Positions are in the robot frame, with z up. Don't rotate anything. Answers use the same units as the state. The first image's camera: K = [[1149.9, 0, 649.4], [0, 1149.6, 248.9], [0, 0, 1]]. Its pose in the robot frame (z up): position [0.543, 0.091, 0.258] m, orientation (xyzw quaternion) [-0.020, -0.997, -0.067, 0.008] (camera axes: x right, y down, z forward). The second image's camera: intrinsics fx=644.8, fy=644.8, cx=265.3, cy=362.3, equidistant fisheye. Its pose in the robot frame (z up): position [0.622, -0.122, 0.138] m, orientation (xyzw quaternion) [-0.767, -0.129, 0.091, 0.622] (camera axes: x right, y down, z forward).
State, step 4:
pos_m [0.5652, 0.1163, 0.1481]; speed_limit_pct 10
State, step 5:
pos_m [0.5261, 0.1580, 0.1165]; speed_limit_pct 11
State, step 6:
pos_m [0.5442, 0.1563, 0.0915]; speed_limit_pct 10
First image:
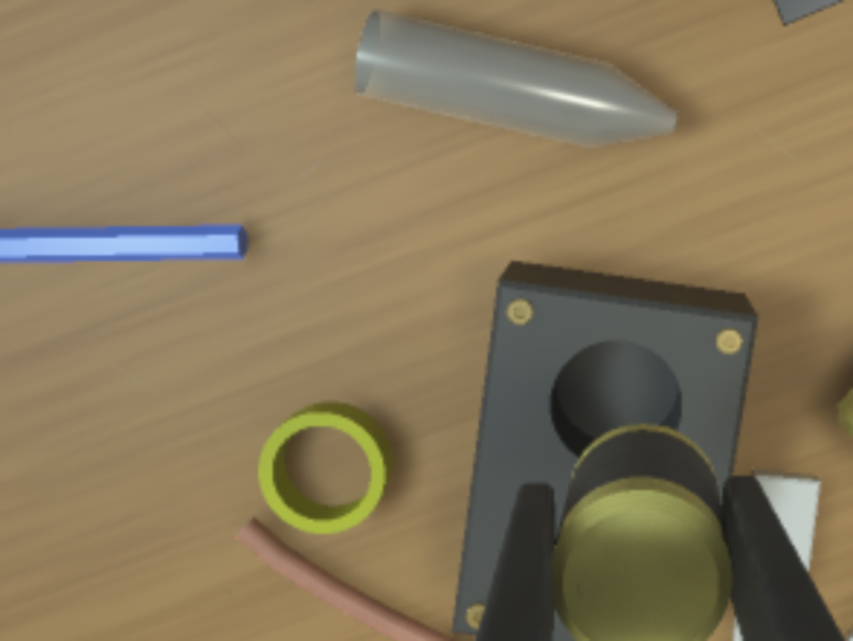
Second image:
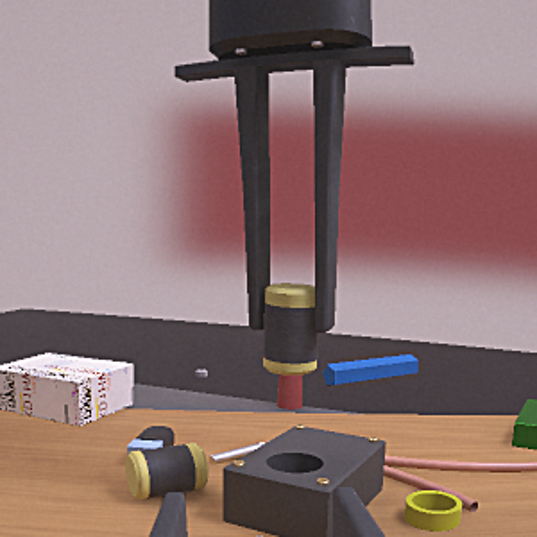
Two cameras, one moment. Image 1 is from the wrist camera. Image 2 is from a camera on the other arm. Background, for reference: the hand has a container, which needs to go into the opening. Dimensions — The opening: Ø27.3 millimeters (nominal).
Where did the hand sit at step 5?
[0.5261, 0.1580, 0.1165]
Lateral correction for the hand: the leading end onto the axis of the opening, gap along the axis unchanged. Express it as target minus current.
[0.0050, -0.0033, 0.0000]
